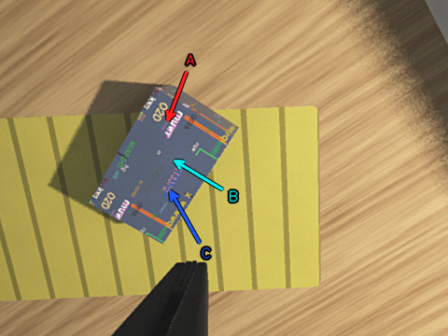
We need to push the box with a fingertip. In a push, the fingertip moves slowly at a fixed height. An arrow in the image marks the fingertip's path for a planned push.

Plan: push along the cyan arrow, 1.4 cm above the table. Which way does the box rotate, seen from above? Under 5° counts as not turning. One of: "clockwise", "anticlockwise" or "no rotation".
no rotation
